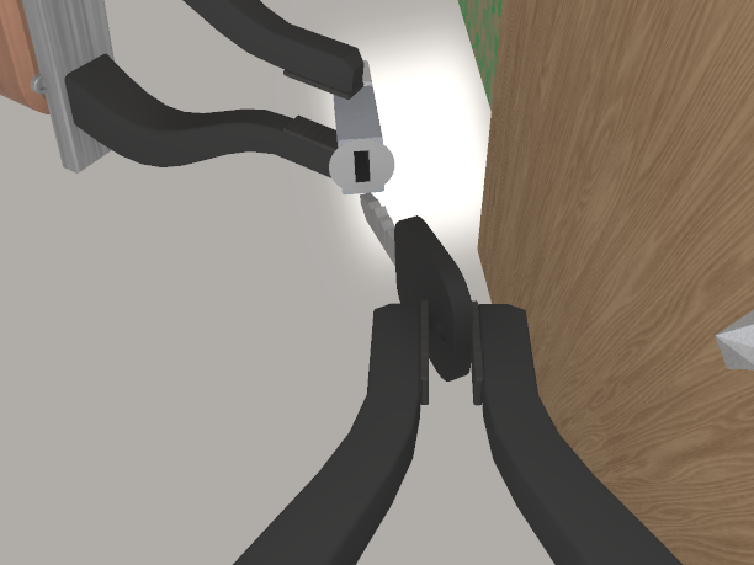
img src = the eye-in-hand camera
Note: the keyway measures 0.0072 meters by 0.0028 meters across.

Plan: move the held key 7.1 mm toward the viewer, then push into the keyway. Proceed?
No. Swing the held key's tail end 16 degrees to the left, pivoting on its leading end. Then make that move, and push it straight in.
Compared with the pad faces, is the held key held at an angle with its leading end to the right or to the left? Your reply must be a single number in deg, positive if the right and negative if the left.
-25
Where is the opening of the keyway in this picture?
(362, 166)
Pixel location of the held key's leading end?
(365, 197)
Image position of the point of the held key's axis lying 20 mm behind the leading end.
(406, 259)
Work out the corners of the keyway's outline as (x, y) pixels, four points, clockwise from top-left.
(353, 151), (368, 150), (370, 181), (355, 182)
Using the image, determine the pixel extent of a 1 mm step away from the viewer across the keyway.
4.3
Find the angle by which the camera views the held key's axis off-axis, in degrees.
40
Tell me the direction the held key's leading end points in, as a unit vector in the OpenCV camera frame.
[-0.40, -0.54, 0.74]
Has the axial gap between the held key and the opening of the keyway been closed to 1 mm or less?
Yes
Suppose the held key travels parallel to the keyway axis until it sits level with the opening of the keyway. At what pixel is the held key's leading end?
(365, 196)
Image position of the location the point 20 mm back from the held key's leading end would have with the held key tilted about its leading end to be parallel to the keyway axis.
(374, 266)
